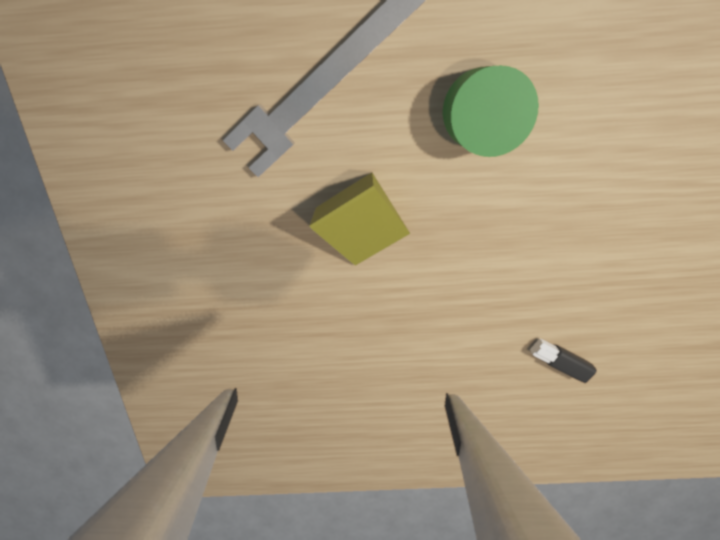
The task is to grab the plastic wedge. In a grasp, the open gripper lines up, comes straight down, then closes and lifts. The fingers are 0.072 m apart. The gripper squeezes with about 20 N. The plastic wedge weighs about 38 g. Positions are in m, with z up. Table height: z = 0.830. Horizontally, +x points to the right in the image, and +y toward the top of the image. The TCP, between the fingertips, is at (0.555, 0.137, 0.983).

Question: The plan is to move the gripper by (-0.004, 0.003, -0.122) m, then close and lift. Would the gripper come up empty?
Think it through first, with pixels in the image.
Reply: Open fingertips: (284, 253) and (404, 256)
Their height above the table: 0.031 m
Way in: clear.
Between the pads: nothing. They close 0.008 m short of it.
Answer: Yes
